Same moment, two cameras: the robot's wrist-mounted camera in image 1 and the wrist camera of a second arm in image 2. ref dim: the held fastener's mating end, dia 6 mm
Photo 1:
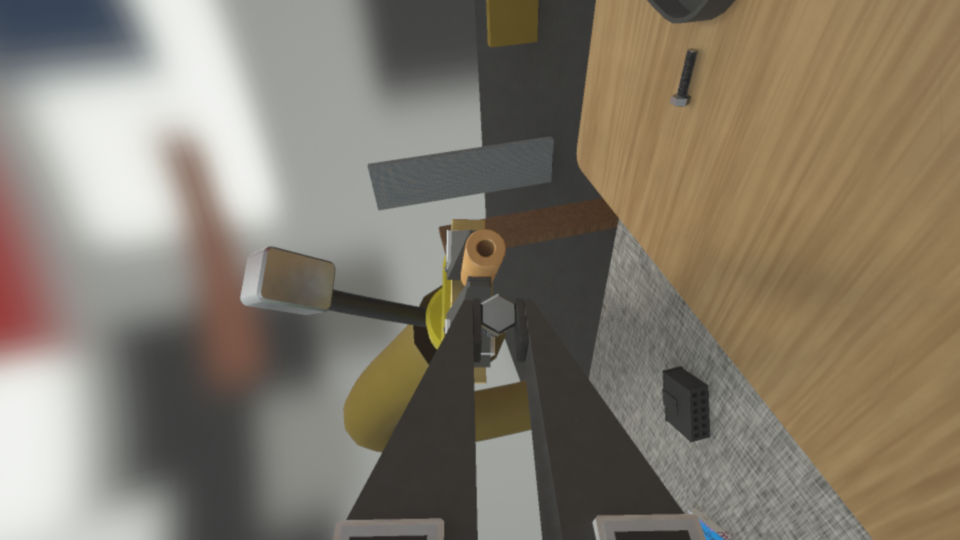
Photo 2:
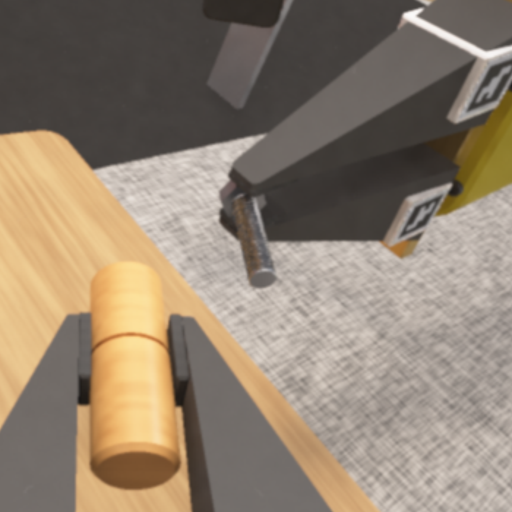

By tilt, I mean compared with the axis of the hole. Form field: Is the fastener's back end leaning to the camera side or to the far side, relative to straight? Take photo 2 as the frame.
The back end leans 2.3° to the camera side.
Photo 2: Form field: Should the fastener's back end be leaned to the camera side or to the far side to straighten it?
The back end should be leaned 2.3° to the far side.
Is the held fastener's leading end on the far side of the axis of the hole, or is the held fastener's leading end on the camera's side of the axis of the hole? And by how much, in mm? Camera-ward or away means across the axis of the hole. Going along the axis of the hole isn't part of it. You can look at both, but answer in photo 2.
Far side, 8 mm
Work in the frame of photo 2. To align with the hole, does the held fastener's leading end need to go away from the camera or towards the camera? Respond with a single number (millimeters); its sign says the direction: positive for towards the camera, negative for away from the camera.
+8
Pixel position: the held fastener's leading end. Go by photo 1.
[491, 328]
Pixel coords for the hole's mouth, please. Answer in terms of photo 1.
[485, 247]
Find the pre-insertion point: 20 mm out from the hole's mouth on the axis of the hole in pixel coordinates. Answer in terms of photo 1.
[492, 227]
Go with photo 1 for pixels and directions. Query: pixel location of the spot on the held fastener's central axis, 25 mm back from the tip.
[497, 315]
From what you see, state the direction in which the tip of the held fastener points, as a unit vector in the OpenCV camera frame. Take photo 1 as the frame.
[-0.04, 0.27, 0.96]
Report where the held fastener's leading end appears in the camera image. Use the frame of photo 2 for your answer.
[262, 279]
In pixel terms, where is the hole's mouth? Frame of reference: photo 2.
[125, 285]
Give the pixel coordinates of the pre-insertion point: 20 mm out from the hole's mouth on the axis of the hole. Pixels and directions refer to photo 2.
[122, 222]
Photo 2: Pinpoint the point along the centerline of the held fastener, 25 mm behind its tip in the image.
[243, 201]
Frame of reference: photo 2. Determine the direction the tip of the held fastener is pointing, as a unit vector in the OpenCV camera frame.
[0.00, 0.73, -0.68]
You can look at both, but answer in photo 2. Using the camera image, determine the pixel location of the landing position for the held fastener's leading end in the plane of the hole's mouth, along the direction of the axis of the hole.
[266, 293]
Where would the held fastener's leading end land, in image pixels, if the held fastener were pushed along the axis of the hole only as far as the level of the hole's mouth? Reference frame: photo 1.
[489, 329]
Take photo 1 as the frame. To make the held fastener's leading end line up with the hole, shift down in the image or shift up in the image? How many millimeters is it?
Up, 29 mm
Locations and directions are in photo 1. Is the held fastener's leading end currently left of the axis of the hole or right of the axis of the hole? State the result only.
Right
